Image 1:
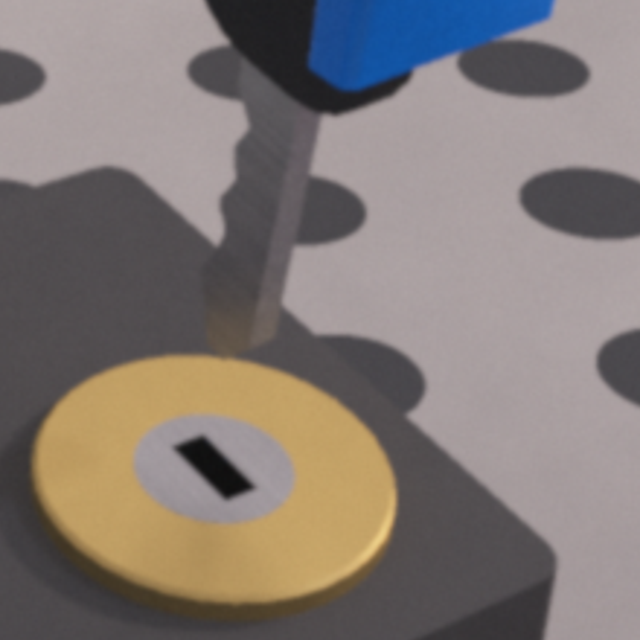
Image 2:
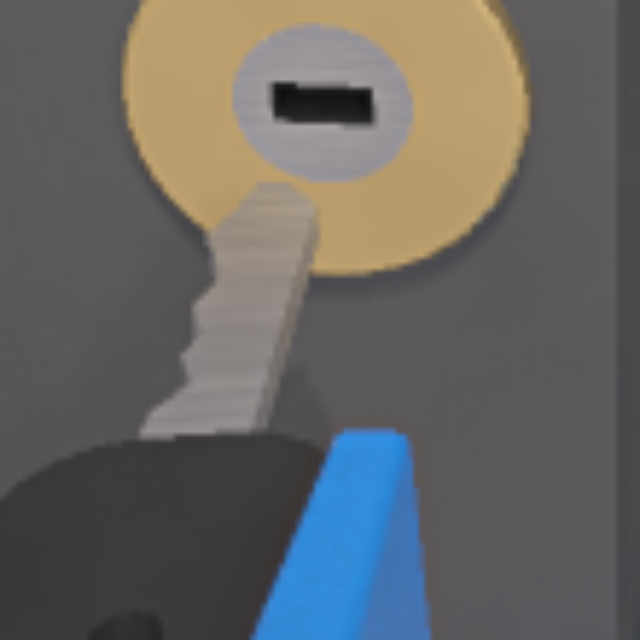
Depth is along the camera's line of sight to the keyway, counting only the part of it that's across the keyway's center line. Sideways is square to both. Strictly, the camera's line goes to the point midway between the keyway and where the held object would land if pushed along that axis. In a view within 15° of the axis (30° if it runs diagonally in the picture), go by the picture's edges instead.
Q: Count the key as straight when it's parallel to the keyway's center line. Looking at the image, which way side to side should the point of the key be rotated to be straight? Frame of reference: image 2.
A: Right
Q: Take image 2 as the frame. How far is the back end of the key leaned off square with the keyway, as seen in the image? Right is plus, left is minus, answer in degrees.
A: 6°
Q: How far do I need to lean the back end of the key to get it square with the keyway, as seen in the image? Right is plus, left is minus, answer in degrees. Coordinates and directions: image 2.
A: -6°
